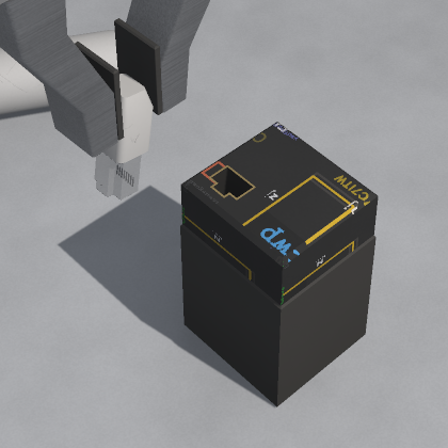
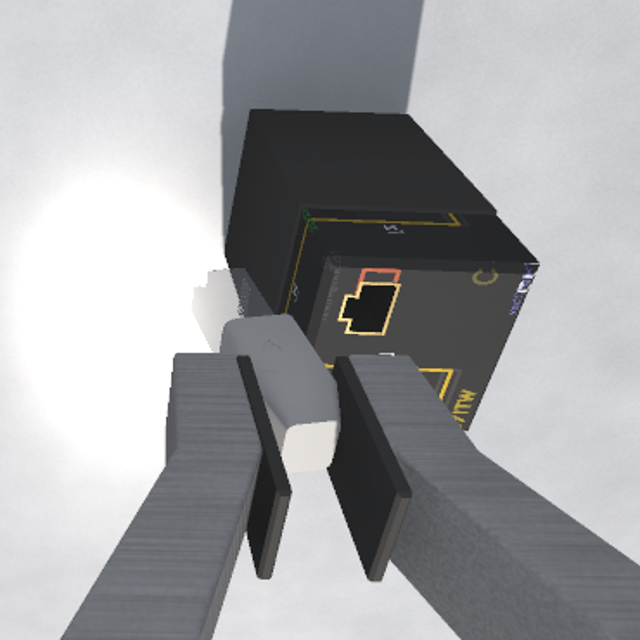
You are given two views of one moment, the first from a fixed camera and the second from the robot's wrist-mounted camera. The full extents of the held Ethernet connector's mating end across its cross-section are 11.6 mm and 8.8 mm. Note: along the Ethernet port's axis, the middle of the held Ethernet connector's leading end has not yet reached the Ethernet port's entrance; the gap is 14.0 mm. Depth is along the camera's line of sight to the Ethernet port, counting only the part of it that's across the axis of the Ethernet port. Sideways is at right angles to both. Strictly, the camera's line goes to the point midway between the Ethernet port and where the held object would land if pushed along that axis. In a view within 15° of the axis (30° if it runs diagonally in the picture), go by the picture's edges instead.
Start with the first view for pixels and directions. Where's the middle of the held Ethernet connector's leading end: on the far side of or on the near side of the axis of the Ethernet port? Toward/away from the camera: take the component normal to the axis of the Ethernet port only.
near side
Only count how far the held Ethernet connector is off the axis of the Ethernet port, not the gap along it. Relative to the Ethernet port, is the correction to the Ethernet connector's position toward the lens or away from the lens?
Away from the lens
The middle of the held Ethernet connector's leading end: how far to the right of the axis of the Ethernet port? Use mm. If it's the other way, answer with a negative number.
-34.7
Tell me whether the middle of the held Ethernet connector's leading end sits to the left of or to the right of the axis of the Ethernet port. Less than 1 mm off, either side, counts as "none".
left
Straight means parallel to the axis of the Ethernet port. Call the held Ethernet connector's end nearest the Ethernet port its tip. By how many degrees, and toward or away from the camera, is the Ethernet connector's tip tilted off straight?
6 degrees, toward the camera.
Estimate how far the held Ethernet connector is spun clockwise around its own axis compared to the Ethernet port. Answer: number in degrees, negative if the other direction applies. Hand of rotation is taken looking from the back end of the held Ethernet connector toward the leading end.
-2
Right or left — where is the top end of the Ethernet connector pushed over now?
It is pushed over to the right.
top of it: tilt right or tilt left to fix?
left
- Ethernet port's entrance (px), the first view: (232, 182)
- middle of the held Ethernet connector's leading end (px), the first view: (115, 186)
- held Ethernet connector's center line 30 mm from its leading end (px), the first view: (122, 104)
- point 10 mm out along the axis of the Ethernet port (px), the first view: (232, 160)
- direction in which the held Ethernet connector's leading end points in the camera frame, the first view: [-0.17, 0.81, 0.55]
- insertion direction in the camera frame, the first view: [-0.07, 0.75, 0.66]
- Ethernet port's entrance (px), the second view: (372, 309)
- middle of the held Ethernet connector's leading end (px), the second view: (221, 295)
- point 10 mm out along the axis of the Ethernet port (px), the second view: (389, 340)
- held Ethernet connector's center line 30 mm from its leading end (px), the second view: (289, 413)
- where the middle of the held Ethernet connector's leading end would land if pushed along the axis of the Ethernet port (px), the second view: (208, 251)
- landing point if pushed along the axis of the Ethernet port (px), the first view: (118, 218)
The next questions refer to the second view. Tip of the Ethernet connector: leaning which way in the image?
Left
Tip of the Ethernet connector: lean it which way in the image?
Right
